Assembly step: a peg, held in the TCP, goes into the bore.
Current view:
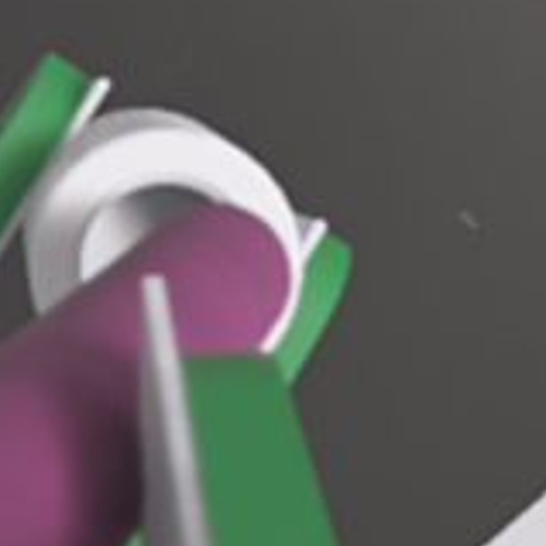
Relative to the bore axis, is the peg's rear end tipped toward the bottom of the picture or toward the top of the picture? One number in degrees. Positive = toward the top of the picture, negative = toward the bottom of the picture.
-1

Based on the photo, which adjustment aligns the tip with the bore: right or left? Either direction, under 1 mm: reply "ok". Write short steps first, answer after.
Tip at (217, 275), bore at (165, 266)
Gap along the axis ≈ 8.9 mm
Pushed straight in, it lands at (202, 257)
Its miss has a component of 37.0 px right
Scale that way ≈ 12.74 px/mm
Offset = 37.0 / 12.74 = 2.9 mm
Answer: Left

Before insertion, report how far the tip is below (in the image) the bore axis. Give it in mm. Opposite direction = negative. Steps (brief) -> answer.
Tip at (217, 275), bore at (165, 266)
Gap along the axis ≈ 8.9 mm
Pushed straight in, it lands at (202, 257)
Its miss has a component of 8.3 px toward the top of the picture
Scale that way ≈ 12.75 px/mm
Offset = 8.3 / 12.75 = 0.7 mm
Answer: -0.7

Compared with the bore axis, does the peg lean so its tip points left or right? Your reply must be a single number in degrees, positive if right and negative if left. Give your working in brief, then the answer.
Tip at (217, 275)
50 mm back along its center line: (41, 462)
If it were straight, that would be at (349, 444)
The difference has a component of 303.6 px left
At about 21.0 px/mm, that's 303.6 / 21.0 = 14.5 mm
Its rear end leans asin(14.5 / 50) = 17° that way, so its tip points right
Answer: +17
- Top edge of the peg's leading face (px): (216, 200)
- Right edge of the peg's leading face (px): (293, 279)
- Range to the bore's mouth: 14.9 cm
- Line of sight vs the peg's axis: 14°
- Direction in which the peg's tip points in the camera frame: [0.26, -0.04, 0.96]
